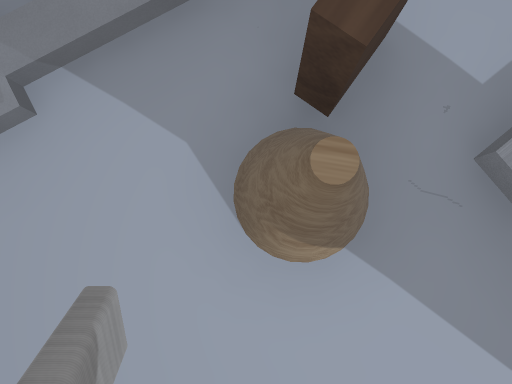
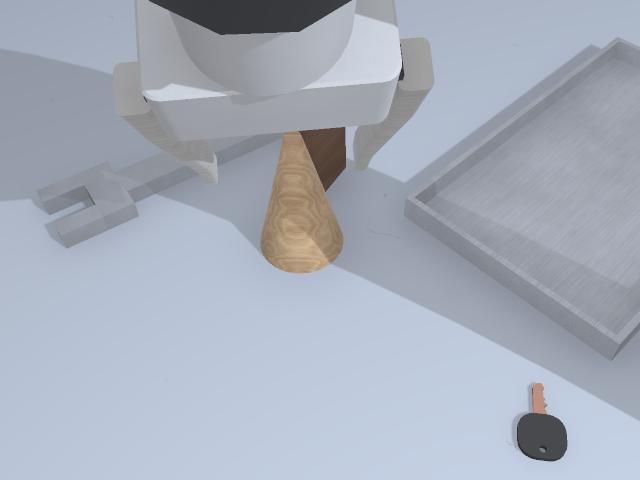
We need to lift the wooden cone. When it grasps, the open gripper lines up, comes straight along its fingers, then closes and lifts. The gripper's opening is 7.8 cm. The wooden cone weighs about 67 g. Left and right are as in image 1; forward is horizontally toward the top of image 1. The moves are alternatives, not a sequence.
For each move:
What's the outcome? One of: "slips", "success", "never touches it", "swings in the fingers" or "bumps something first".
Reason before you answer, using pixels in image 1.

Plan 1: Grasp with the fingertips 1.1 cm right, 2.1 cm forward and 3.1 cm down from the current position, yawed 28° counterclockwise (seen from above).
Open fingertips: [220, 286] and [472, 146]
Their height above the table: 7.5 cm
Way in: clear.
The fingers overlap it by 0.5 cm from their tips.
They meet a corner or a slope.
That's too steep for friction to hold.
Answer: slips

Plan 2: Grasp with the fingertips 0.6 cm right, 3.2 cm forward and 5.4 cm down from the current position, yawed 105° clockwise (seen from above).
Open fingertips: [288, 301] and [345, 68]
Their height above the table: 5.3 cm
Way in: a finger hits the tall block at [311, 10].
Answer: bumps something first

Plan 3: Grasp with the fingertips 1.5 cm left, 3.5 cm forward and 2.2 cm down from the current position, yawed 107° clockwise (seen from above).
Open fingertips: [205, 311] and [291, 18]
Their height above the table: 8.4 cm
Way in: clear.
Between the pads: nothing. They close 0.6 cm short of it.
Answer: never touches it

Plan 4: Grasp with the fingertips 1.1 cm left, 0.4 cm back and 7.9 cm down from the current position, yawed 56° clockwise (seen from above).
Open fingertips: [207, 201] and [326, 375]
Their height above the table: 2.7 cm
Way in: clear.
Between the pads: nothing. They close 0.6 cm to the side of it.
Answer: never touches it

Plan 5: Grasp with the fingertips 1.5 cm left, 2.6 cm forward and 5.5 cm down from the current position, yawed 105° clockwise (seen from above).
Open fingertips: [221, 320] and [281, 88]
Their height above the table: 5.1 cm
Way in: clear.
The fingers overlap it by 0.7 cm from their tips.
They meet a corner or a slope.
That's too steep for friction to hold.
Answer: slips
